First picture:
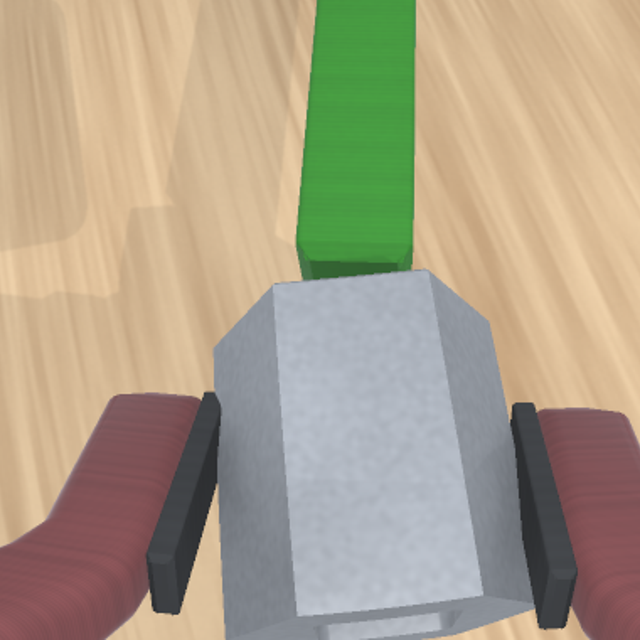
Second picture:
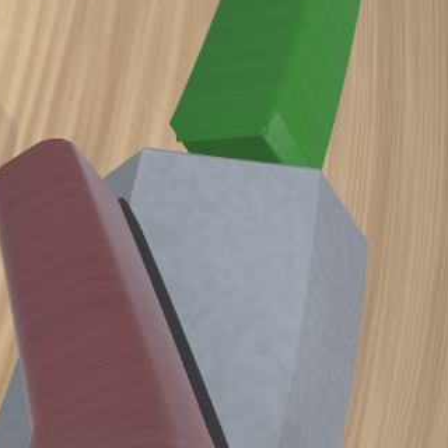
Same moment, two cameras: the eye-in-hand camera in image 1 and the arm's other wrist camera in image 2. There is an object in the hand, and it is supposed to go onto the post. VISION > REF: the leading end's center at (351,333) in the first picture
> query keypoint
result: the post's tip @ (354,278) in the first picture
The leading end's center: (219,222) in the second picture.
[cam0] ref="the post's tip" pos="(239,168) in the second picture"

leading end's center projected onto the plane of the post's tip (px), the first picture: (354,278)
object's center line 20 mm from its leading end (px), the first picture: (380,573)

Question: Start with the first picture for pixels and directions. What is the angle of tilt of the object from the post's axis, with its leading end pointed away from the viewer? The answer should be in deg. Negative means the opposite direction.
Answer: 7

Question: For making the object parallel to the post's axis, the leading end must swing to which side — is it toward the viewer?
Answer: yes
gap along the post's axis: 5 mm
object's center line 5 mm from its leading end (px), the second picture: (206,286)
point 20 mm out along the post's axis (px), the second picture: (132,412)

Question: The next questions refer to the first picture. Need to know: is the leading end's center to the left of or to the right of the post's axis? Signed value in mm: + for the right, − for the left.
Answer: 0

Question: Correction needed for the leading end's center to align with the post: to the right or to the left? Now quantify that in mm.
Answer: 0 mm

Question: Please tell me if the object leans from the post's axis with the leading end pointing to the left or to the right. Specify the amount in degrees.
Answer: left, 9 deg
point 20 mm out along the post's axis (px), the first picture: (341,516)

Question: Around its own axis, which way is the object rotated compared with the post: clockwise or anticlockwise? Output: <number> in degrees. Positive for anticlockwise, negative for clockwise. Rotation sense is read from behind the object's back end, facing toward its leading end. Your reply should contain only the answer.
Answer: -1
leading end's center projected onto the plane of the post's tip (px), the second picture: (240,167)

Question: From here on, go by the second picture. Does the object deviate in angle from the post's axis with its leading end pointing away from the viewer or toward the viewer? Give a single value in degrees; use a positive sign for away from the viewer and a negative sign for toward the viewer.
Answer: -3

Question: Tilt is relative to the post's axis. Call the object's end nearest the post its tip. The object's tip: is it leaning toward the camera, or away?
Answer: toward

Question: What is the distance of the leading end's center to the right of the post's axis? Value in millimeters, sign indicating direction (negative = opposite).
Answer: 0

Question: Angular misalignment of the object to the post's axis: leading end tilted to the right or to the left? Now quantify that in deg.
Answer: left, 11 deg

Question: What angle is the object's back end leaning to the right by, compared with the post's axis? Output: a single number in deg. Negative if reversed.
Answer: 11
